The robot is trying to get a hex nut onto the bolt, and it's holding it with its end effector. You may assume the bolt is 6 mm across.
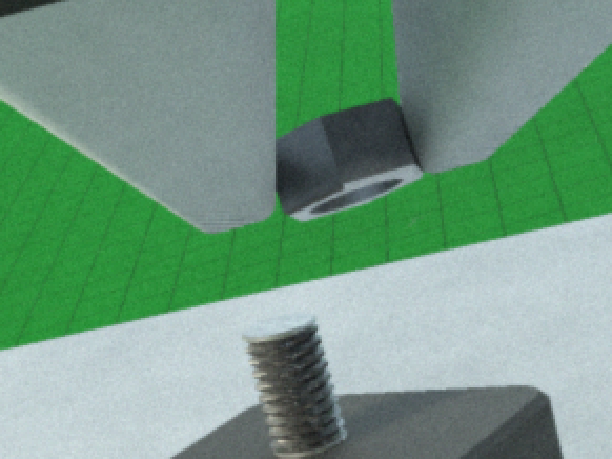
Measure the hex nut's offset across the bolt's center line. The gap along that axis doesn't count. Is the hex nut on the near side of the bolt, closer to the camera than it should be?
Yes

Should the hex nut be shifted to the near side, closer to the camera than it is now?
No

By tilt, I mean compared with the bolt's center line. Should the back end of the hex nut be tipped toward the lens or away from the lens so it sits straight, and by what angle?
Toward the lens, 17.9°

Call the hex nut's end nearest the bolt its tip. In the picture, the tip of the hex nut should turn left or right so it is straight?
left

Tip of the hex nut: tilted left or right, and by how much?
Right by 4.5°

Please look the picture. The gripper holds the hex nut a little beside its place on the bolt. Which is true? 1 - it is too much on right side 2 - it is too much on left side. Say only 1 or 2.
1

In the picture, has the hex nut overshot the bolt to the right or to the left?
It has overshot to the right.

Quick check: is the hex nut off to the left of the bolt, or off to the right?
It's off to the right.
